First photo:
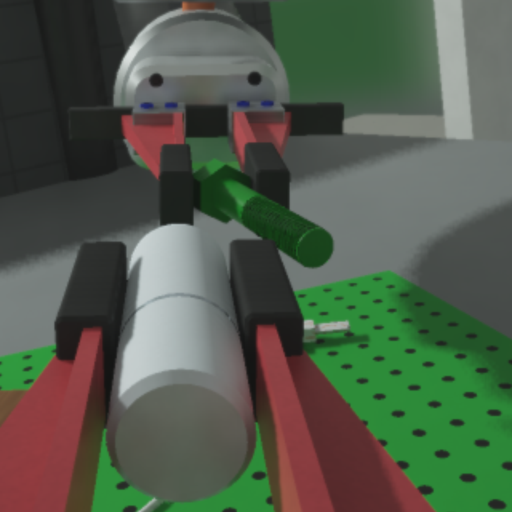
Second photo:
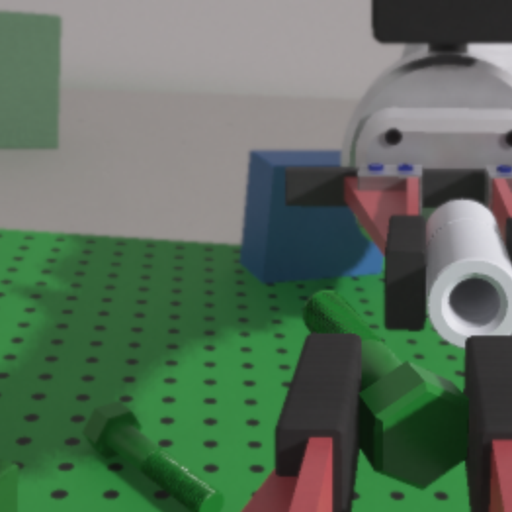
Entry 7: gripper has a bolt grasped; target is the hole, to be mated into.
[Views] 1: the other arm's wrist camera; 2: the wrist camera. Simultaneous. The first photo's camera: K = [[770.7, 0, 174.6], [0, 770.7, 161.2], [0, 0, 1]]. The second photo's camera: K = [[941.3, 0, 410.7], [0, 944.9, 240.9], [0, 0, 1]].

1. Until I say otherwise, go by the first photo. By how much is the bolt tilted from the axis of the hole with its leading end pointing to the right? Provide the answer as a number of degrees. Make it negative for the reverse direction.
20

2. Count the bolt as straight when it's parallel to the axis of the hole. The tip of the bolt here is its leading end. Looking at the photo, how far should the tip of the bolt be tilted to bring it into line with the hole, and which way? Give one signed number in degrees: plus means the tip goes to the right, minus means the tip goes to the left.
-20°
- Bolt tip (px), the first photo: (316, 248)
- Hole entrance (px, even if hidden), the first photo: (178, 268)
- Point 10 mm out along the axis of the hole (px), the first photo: (177, 249)
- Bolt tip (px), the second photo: (324, 311)
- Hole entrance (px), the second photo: (474, 305)
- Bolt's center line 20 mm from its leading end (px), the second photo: (358, 354)
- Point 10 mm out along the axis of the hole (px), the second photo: (478, 324)
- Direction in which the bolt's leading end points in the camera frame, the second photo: [-0.33, -0.25, 0.91]
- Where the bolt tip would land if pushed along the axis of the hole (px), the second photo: (328, 299)
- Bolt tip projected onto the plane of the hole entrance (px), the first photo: (323, 262)
